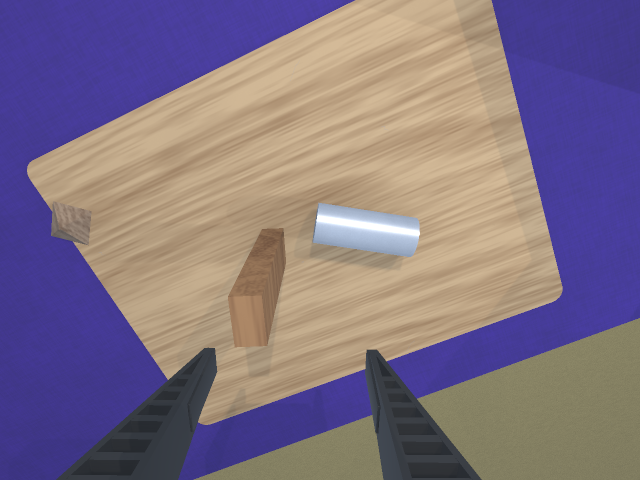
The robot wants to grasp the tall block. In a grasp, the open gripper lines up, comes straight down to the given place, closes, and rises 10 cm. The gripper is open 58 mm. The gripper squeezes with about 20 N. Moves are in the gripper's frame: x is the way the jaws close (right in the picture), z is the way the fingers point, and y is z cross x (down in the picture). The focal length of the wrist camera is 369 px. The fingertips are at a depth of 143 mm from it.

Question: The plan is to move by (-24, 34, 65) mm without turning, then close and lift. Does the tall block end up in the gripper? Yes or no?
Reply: No
